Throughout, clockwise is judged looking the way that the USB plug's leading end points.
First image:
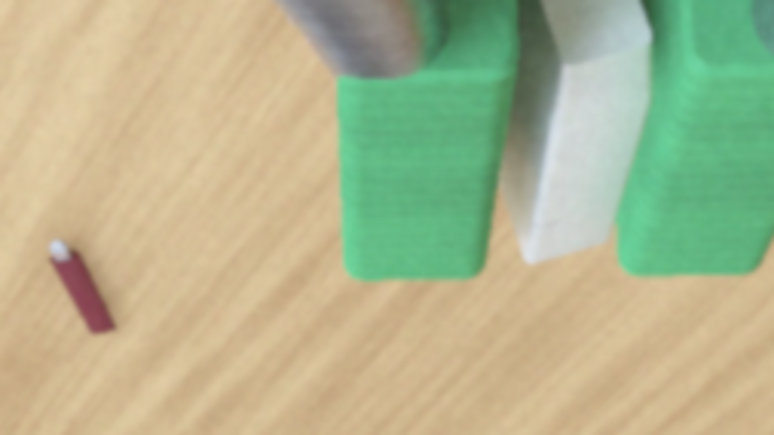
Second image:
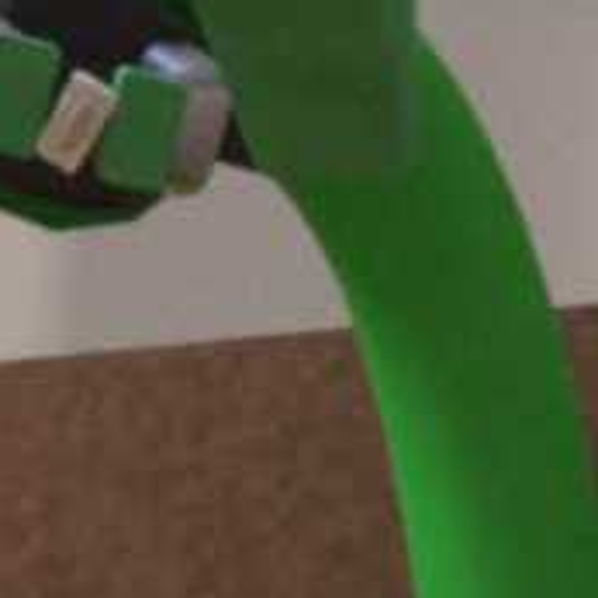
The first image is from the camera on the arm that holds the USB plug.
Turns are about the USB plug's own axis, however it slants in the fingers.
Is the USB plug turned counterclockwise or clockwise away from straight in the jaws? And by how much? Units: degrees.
16 degrees counterclockwise

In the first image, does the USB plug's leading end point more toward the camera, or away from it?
Away

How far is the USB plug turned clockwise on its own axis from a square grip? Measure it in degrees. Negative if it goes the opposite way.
-16

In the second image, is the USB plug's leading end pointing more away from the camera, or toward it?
Toward
